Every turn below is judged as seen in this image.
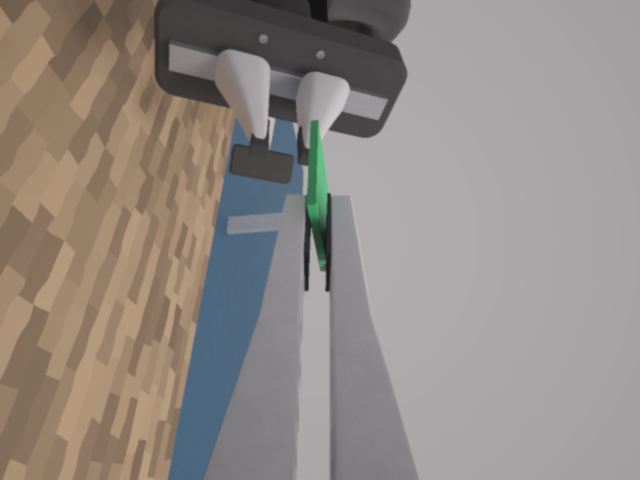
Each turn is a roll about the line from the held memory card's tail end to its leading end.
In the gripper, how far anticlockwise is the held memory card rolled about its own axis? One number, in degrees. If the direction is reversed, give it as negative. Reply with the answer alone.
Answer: 8
